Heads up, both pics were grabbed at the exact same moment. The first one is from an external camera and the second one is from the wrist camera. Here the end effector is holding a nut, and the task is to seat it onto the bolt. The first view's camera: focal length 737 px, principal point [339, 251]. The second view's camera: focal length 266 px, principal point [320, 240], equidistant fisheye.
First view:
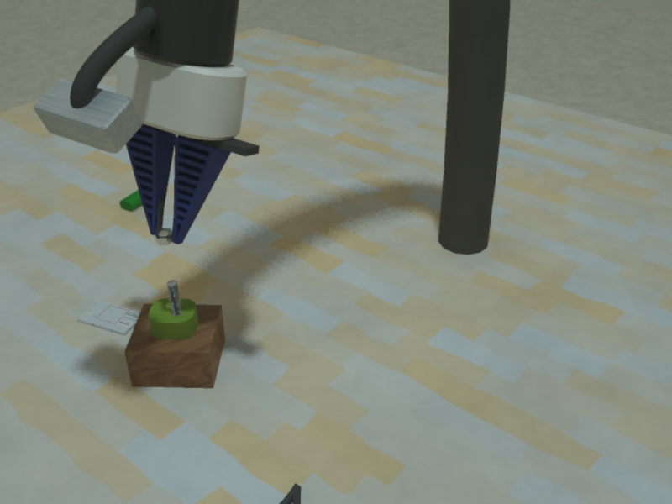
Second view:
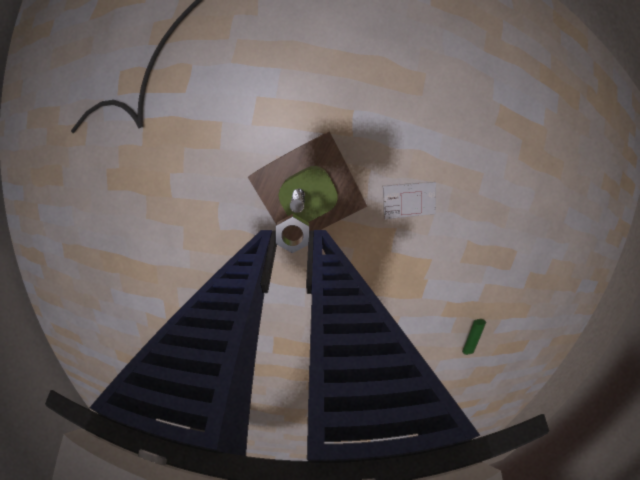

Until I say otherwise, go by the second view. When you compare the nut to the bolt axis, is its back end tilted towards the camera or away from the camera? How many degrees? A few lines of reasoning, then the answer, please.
Leading end at [293, 230]
10 mm back along its center line: [292, 237]
If it were straight, that would be at [291, 240]
The difference has a component of 2.1 px towards the camera
At about 2.44 px/mm, that's 2.1 / 2.44 = 0.9 mm
Its back end leans asin(0.9 / 10) = 5° that way, so its leading end points away from the camera
Final answer: towards, 5°
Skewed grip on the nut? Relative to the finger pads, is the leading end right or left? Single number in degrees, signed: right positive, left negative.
-3
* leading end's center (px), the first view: [165, 240]
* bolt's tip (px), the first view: [171, 282]
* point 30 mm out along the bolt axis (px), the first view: [167, 251]
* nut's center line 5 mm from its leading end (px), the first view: [164, 235]
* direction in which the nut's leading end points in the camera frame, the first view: [0.06, 0.80, 0.60]
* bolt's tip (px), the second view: [296, 206]
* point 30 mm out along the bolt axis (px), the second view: [293, 223]
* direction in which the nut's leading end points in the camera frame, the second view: [-0.06, -0.30, 0.95]
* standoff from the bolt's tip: 39.6 mm
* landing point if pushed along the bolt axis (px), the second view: [297, 206]
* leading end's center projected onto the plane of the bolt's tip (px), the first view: [171, 282]
